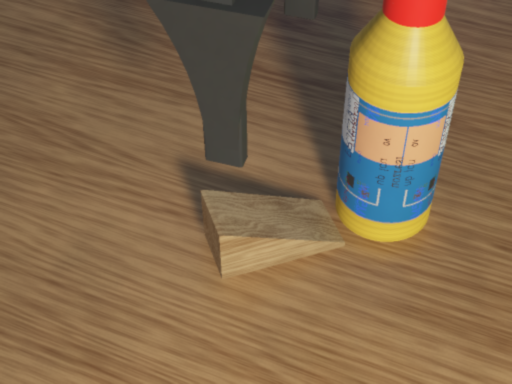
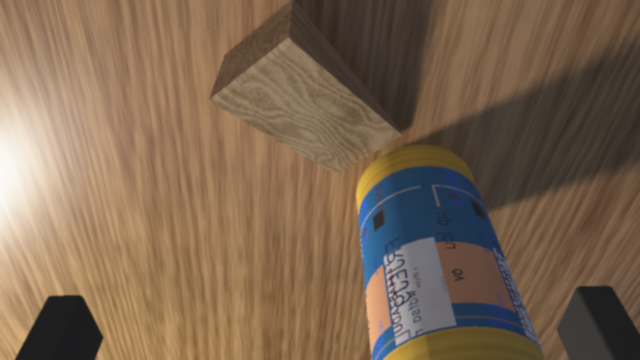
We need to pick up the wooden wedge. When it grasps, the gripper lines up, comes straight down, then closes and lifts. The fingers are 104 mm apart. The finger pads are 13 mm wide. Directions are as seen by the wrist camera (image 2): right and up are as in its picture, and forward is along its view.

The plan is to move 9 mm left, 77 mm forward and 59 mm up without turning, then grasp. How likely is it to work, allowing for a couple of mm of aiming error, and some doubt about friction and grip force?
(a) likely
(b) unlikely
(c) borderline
c

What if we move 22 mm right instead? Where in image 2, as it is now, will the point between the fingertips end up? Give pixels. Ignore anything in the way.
(428, 313)

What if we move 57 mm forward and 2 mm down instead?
(325, 273)
